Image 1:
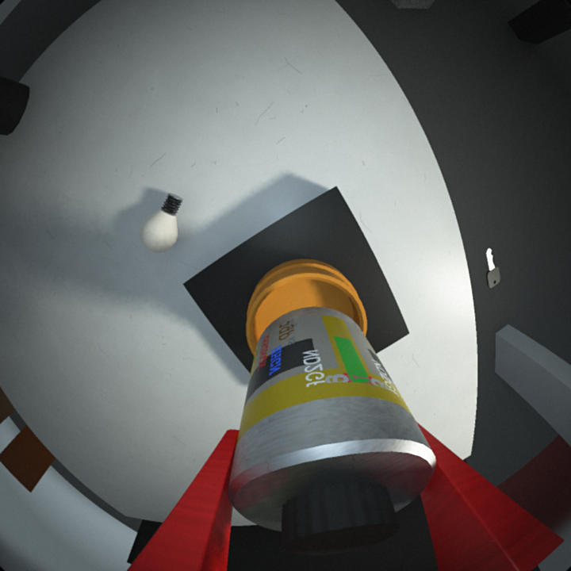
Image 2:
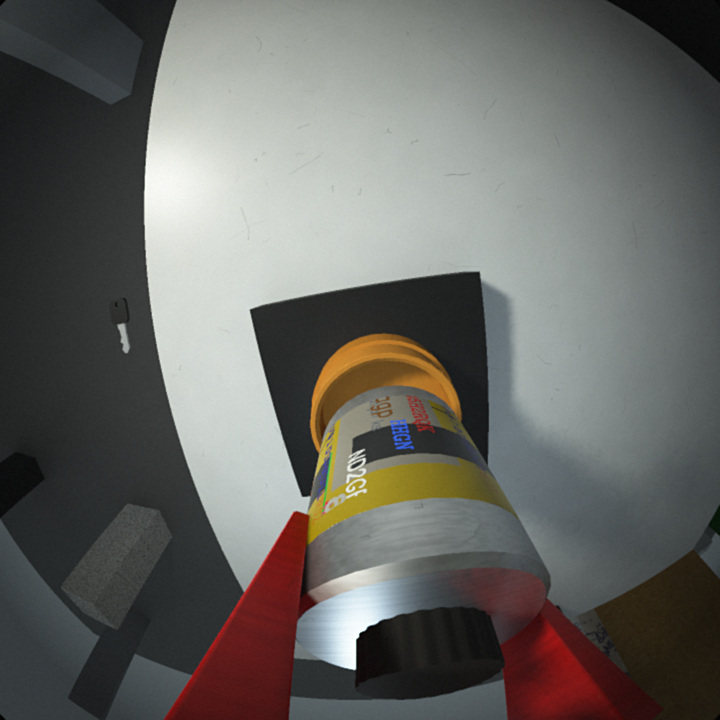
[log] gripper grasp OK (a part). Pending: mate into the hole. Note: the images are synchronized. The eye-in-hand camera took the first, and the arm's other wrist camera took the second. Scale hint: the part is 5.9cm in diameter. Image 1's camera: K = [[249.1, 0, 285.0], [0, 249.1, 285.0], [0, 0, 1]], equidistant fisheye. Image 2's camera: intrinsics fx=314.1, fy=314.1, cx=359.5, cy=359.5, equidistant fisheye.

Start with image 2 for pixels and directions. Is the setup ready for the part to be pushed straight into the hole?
Yes. It's lined up and straight, so slide it straight in.
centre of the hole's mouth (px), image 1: (307, 333)
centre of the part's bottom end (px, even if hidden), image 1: (311, 357)
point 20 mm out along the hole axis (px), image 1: (310, 349)
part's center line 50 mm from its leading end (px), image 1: (323, 428)
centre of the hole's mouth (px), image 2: (387, 427)
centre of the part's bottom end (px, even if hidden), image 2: (393, 449)
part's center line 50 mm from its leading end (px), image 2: (408, 539)
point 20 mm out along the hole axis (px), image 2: (390, 449)
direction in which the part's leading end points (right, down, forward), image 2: [0.00, -0.27, 0.96]
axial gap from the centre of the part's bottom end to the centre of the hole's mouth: 24 mm
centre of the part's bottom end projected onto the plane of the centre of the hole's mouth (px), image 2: (388, 423)
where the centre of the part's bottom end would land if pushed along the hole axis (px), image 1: (307, 336)
